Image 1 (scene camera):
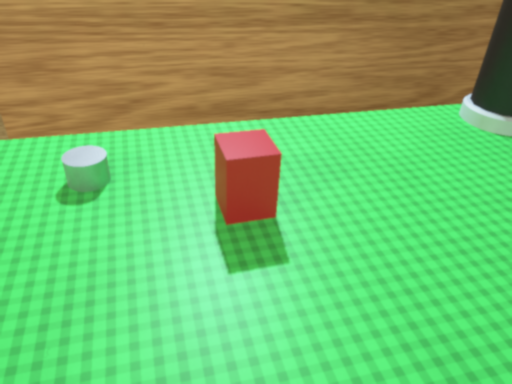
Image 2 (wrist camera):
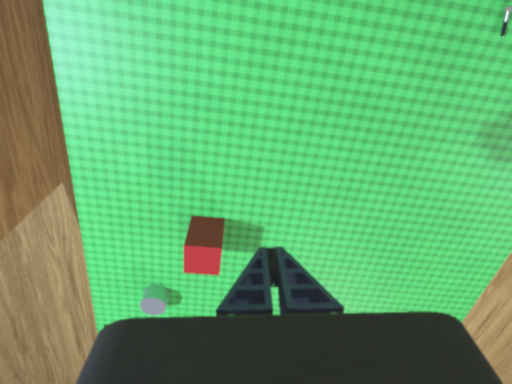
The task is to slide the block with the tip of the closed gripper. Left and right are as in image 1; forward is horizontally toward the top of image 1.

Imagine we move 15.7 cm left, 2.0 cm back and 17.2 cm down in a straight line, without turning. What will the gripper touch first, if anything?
The block
